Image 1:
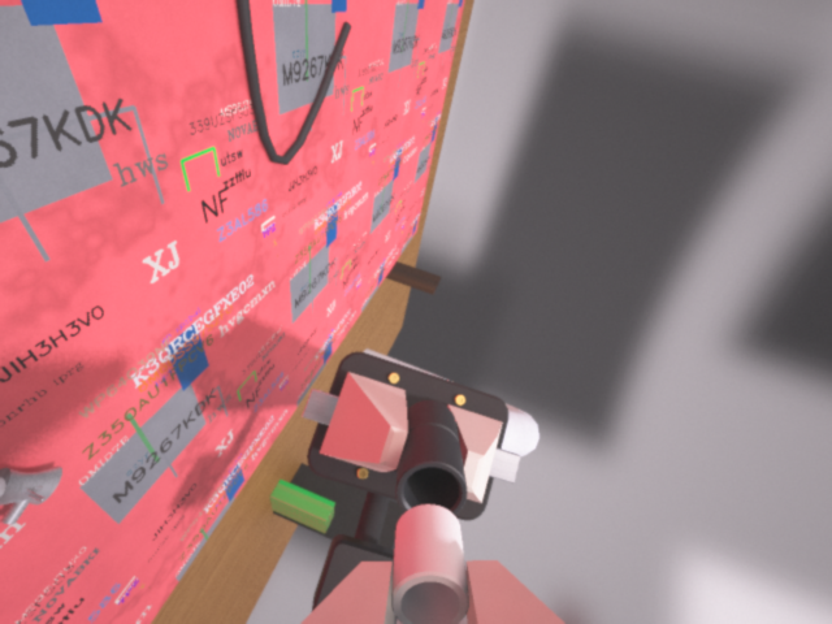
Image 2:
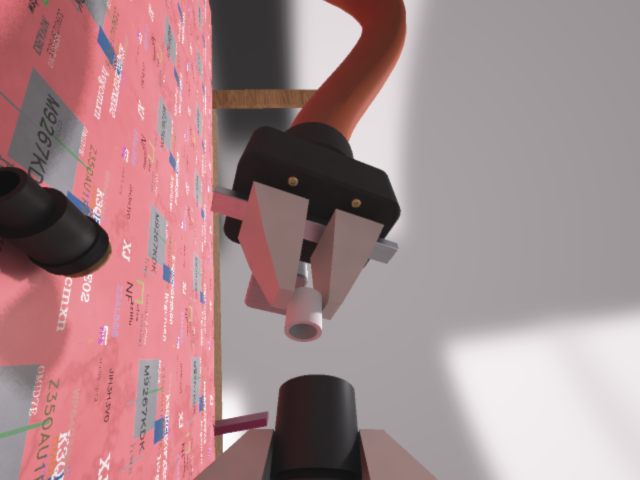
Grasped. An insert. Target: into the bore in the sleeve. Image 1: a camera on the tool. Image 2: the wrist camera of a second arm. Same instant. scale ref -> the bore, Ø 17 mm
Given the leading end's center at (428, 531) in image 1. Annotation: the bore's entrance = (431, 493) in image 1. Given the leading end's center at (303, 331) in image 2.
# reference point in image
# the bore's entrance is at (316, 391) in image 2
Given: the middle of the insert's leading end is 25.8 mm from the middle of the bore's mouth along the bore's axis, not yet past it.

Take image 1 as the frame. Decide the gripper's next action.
Shift the insert 1.2 mm right and 11.8 mm away from the camera. Then slide it straight in.
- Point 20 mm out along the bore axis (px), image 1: (433, 551)
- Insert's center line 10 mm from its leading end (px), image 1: (429, 572)
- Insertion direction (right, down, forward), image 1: [0.01, -0.25, 0.97]
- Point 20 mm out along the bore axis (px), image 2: (317, 329)
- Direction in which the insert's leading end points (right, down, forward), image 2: [-0.01, 0.64, -0.77]
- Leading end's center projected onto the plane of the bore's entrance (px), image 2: (299, 405)
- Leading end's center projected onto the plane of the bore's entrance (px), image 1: (426, 459)
